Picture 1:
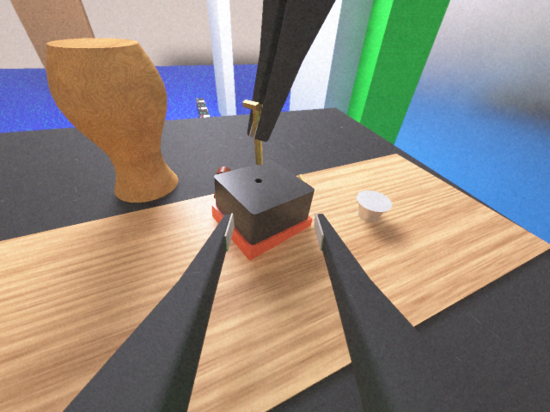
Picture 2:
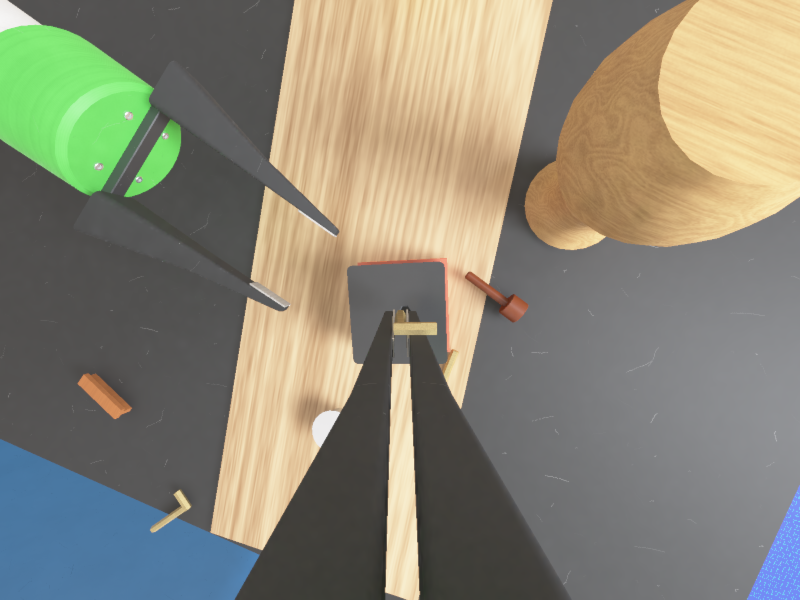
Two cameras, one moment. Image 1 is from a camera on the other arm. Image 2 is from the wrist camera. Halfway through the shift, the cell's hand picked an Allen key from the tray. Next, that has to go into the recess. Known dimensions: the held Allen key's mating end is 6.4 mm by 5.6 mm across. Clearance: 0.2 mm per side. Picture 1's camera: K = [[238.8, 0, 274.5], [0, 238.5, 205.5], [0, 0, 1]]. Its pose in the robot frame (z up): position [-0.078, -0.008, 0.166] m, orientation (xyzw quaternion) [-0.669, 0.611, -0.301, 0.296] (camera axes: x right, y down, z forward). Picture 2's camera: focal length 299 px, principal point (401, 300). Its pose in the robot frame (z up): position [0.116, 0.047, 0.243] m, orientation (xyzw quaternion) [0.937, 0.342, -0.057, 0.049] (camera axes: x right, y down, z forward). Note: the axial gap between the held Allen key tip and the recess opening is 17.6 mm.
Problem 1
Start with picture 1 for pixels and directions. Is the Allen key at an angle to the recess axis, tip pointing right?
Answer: Yes

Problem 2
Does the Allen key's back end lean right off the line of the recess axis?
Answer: No

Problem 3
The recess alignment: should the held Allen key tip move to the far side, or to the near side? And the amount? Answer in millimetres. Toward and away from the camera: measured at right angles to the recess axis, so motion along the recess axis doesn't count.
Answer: Far side, 0.9 mm

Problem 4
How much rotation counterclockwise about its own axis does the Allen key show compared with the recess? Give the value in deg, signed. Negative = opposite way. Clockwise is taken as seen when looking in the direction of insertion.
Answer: -2

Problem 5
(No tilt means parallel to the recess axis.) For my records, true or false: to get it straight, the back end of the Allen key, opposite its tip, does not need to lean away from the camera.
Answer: True

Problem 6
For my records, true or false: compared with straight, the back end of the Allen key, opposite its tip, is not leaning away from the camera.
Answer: False
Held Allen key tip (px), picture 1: (259, 164)
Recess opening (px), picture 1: (258, 180)
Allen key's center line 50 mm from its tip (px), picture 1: (256, 103)
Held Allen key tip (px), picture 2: (400, 314)
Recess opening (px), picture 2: (405, 310)
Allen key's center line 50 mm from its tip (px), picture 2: (400, 329)
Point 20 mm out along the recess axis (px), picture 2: (400, 316)
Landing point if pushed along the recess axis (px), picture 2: (404, 309)
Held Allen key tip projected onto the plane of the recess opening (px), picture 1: (258, 181)
